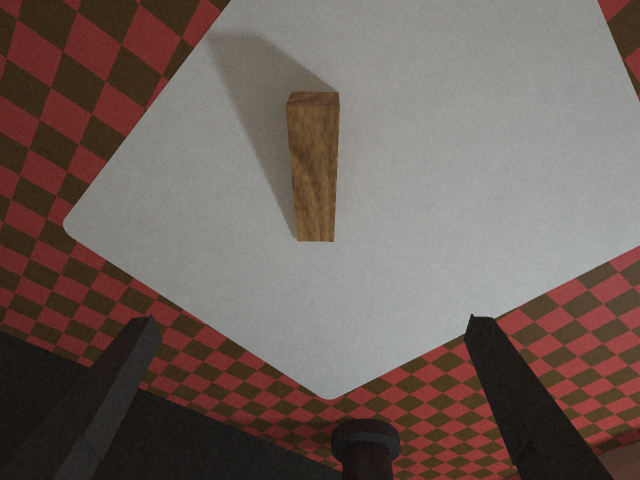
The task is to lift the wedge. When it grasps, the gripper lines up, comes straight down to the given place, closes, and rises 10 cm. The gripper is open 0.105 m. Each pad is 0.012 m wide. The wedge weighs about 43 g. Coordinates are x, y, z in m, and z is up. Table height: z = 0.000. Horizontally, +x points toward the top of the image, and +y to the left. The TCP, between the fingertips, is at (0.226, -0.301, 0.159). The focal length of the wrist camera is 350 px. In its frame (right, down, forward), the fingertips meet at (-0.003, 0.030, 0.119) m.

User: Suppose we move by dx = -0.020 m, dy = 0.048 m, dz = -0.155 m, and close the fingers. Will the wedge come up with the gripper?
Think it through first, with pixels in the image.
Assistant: Open fingertips: (186, 185) and (327, 183)
Their height above the table: 0.004 m
Way in: a finger hits the wedge at (327, 185).
Answer: No.
